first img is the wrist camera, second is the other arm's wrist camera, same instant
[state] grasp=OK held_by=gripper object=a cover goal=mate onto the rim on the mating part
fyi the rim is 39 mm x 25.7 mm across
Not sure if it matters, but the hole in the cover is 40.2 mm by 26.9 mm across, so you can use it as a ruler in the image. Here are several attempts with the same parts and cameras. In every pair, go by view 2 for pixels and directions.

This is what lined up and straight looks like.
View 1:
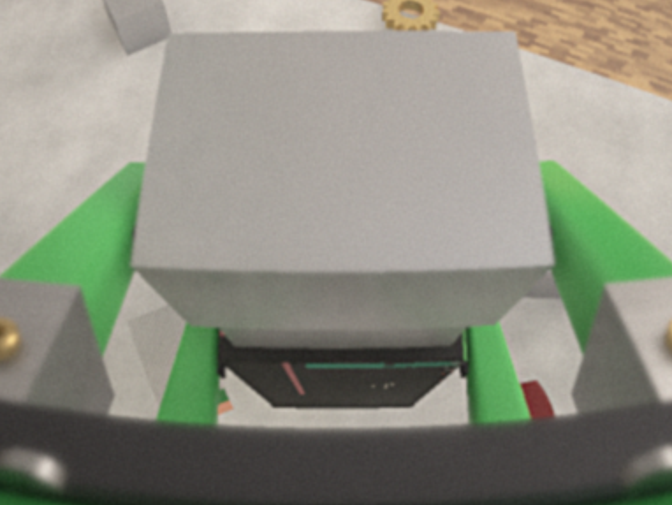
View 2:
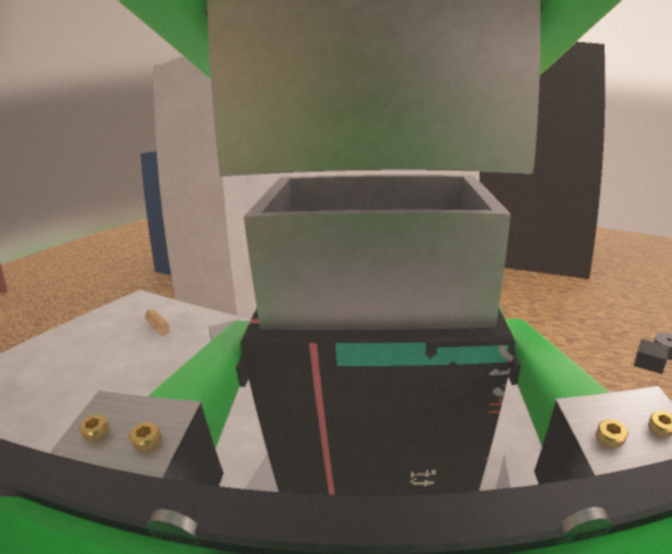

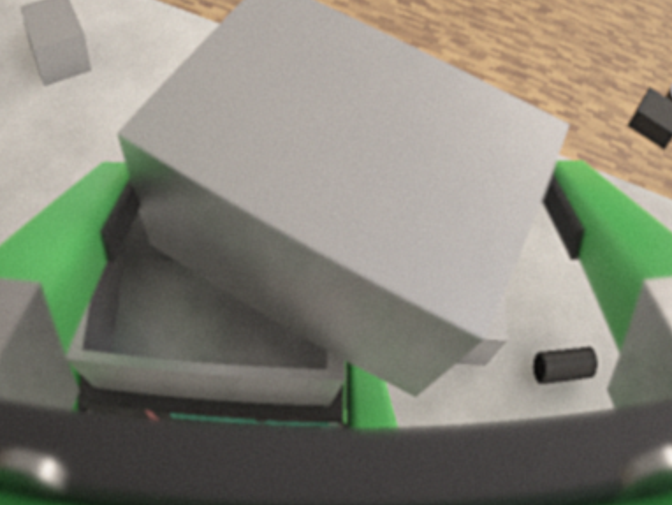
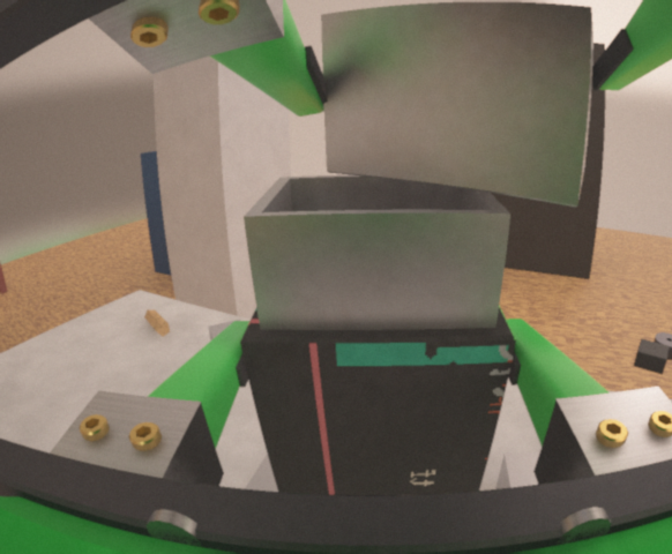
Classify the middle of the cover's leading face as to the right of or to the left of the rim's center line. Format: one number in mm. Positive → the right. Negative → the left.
16
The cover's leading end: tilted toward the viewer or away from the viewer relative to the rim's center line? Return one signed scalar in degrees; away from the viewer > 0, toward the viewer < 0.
0
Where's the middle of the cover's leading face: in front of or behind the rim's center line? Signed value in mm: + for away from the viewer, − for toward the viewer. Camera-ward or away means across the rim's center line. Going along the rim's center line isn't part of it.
10
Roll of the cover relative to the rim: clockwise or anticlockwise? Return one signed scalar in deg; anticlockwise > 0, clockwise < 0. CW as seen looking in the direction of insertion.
-29
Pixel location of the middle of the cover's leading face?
(467, 169)

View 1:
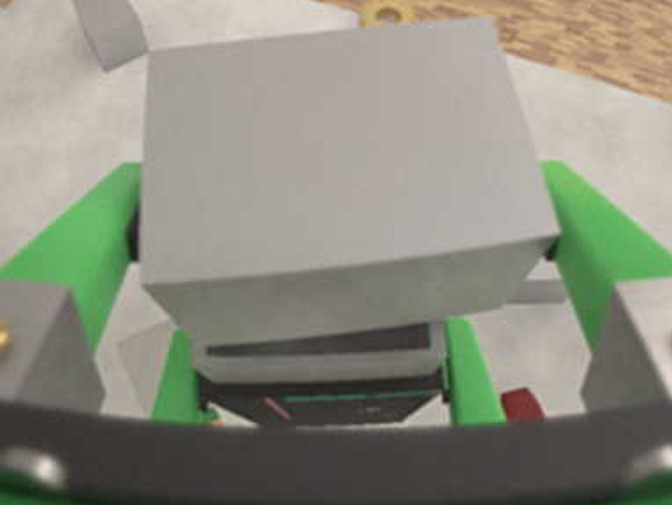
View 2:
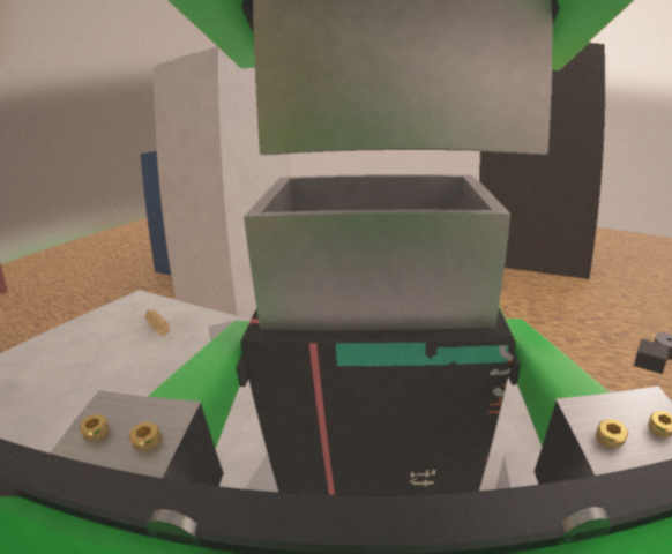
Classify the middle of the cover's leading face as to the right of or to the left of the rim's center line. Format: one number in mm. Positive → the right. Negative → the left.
4
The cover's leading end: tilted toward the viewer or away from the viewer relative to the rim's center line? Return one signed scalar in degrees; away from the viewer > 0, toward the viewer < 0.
-2
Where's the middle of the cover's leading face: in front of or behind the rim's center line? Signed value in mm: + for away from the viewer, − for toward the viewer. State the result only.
5
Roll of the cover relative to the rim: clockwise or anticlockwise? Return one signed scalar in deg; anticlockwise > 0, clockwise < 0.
5
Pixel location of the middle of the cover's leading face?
(397, 140)

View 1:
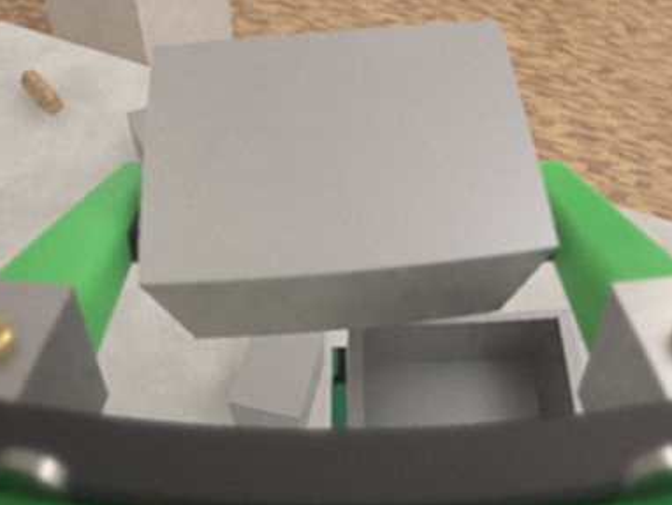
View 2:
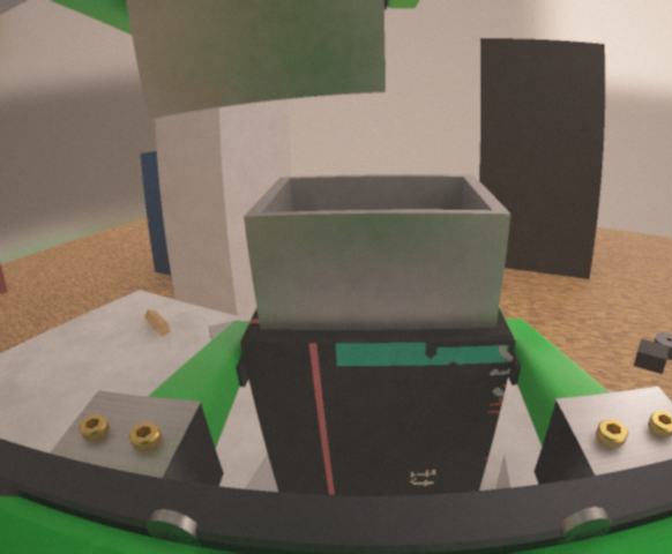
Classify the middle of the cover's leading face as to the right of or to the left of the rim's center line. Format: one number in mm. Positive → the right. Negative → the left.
-18
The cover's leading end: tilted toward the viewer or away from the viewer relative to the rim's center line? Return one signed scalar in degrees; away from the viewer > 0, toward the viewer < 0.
12
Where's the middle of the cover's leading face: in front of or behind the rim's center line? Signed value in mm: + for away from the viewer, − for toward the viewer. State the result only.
21
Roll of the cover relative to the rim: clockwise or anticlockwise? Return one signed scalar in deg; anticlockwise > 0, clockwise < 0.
5
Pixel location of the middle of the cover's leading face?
(272, 84)

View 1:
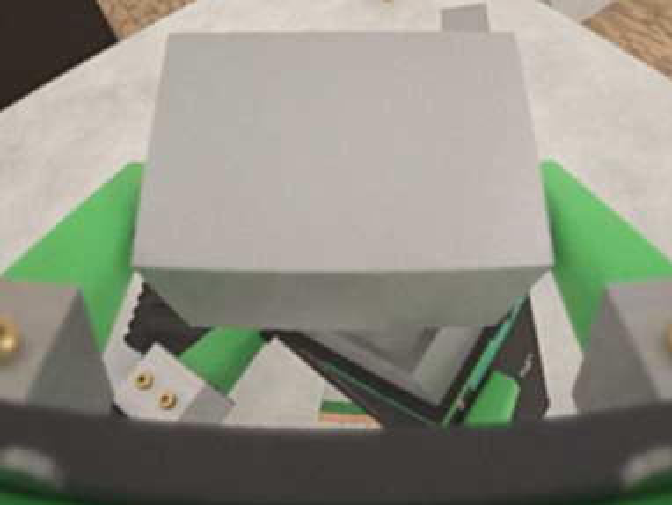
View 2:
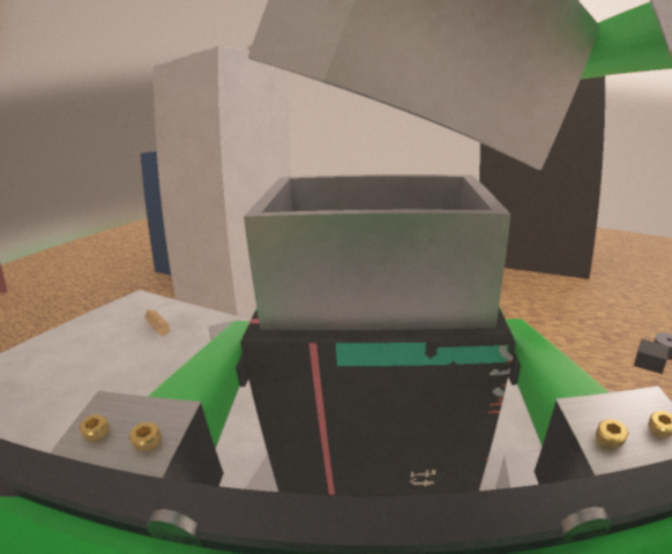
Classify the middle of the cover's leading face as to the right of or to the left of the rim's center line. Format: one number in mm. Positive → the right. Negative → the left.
4
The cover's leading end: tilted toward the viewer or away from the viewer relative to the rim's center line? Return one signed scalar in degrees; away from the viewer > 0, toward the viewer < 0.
-2
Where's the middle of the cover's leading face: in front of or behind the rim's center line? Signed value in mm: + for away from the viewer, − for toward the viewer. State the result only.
-1
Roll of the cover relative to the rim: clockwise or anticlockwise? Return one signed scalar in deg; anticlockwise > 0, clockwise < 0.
33
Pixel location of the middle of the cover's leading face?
(398, 108)

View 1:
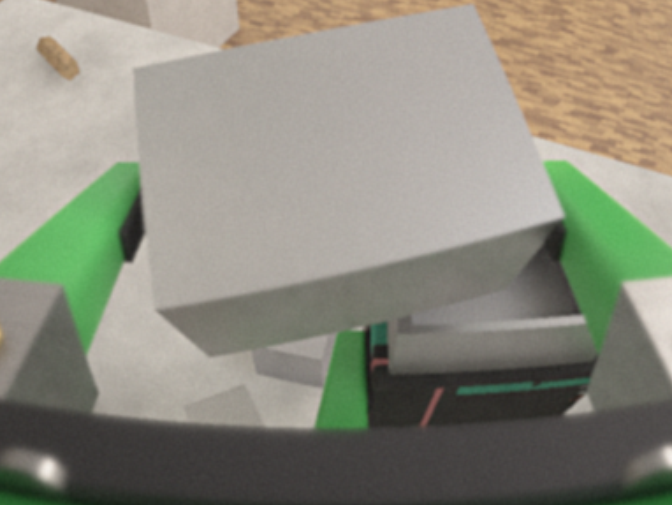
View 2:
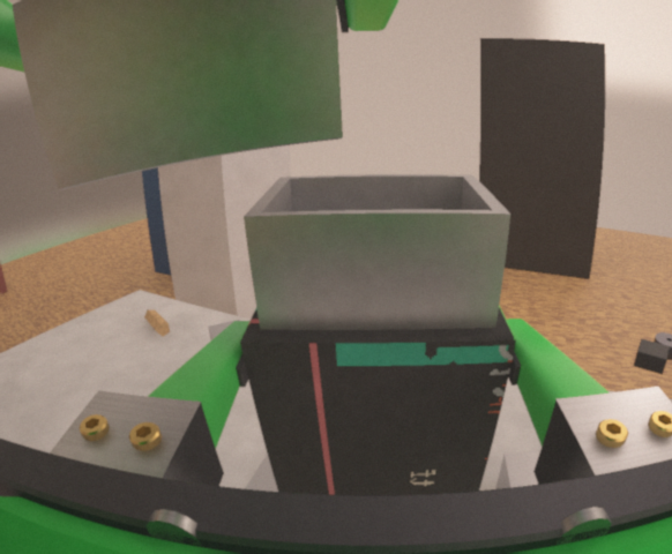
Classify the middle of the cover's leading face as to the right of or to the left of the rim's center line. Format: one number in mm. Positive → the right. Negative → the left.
-29
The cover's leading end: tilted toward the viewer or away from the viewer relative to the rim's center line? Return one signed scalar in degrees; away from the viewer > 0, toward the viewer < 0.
11
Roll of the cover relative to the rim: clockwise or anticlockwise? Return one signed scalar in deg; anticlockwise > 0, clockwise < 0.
13
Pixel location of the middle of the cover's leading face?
(204, 131)
